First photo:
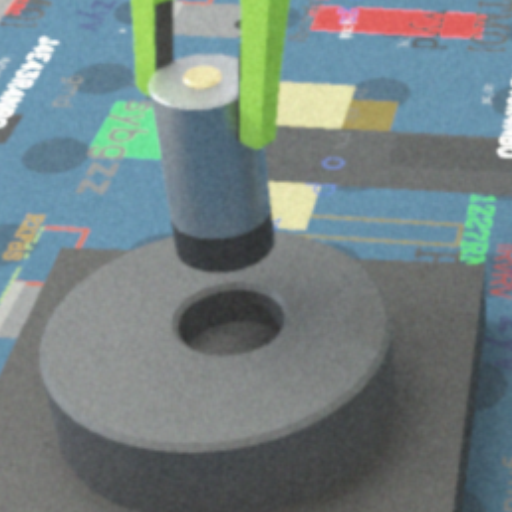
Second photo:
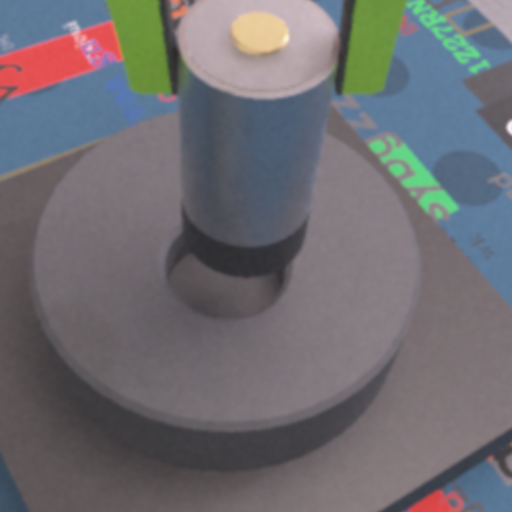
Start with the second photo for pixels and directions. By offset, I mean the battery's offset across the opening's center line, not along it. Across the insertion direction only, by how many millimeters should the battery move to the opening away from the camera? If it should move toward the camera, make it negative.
+4.6 mm
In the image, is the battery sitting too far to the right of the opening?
Yes
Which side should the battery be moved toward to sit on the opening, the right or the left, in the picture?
left
